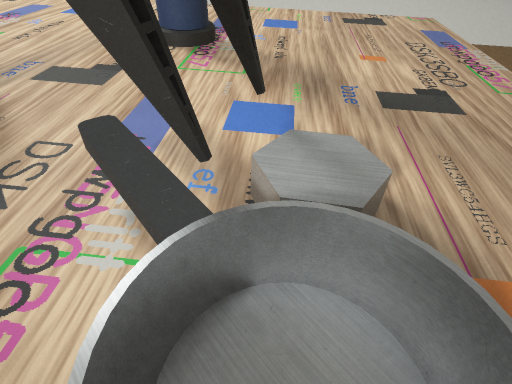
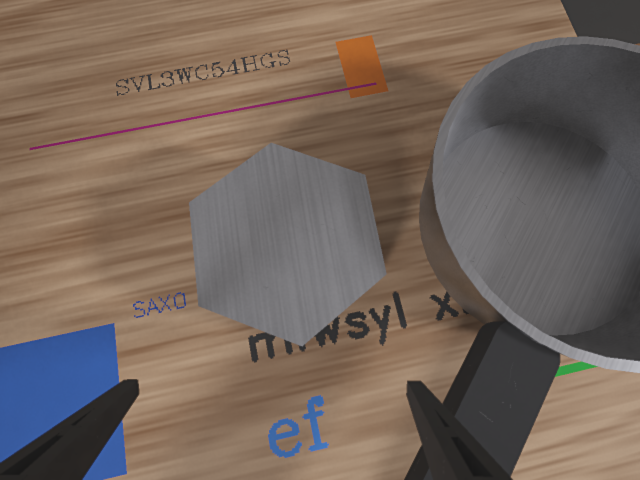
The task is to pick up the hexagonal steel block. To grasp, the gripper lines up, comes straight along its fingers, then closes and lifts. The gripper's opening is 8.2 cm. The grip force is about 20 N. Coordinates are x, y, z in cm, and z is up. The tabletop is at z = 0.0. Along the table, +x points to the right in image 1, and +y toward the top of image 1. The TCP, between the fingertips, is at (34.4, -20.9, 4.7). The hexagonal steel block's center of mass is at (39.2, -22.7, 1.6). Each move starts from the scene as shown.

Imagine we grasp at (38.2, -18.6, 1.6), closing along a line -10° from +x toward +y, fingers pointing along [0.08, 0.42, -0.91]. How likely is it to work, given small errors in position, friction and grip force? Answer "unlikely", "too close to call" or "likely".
unlikely

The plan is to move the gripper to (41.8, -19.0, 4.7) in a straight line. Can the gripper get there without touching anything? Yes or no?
Yes
